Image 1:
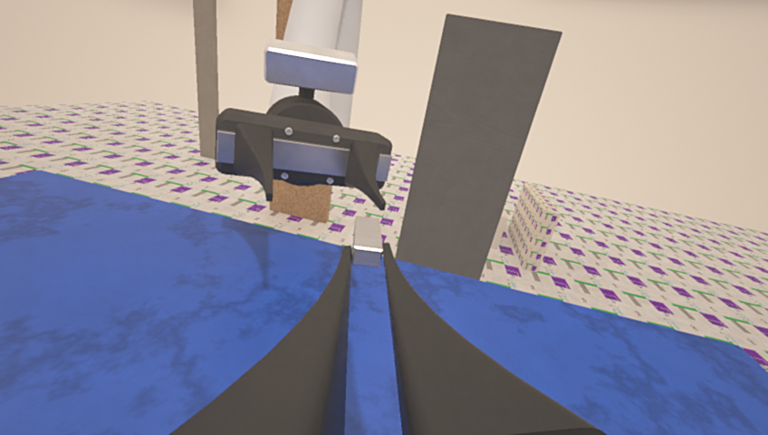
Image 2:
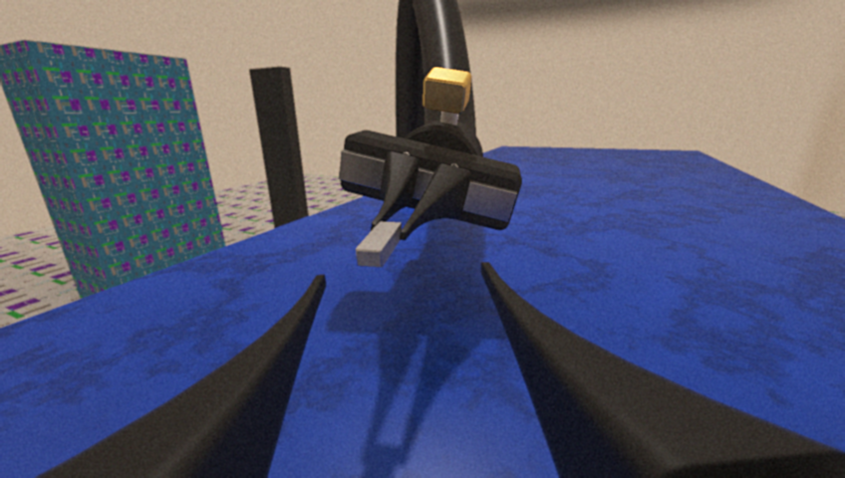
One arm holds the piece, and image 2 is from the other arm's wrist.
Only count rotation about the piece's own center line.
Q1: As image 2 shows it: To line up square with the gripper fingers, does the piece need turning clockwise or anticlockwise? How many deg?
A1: clockwise, 13°
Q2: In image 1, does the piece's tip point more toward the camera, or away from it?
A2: away
